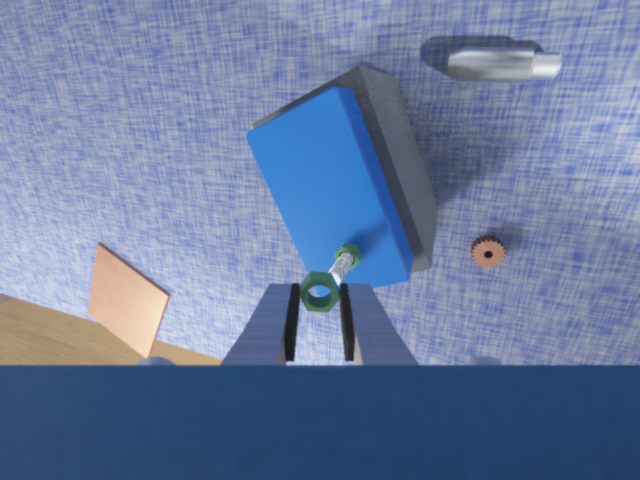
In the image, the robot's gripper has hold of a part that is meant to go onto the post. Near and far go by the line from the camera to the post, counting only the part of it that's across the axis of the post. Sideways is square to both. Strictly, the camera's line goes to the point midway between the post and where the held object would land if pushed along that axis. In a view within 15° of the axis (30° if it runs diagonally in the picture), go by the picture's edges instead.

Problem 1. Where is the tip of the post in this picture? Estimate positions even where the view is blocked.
[332, 279]

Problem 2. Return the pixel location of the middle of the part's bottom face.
[319, 286]

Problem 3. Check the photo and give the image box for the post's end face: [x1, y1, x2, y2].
[325, 272, 340, 286]

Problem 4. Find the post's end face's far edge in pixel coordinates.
[329, 285]

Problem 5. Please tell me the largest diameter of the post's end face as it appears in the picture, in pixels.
16

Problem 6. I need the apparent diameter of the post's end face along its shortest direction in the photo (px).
13

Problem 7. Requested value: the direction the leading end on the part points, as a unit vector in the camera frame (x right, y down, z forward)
[0.00, -0.41, 0.91]

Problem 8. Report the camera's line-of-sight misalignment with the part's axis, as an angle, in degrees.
32

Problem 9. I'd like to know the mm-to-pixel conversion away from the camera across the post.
2.2

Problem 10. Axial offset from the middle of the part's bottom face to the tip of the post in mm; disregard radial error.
25.7 mm

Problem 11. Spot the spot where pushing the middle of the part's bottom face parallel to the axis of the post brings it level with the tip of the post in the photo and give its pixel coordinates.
[345, 248]

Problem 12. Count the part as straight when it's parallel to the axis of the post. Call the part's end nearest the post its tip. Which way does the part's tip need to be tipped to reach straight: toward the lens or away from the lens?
Toward the lens, by 10°.

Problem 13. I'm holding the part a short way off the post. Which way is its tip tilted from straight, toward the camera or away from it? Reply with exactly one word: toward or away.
away

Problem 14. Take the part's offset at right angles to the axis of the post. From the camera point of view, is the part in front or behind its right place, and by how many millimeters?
In front, 13.9 mm

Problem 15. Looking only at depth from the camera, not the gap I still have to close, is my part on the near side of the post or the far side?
It's on the near side.

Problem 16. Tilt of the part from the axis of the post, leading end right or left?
Left
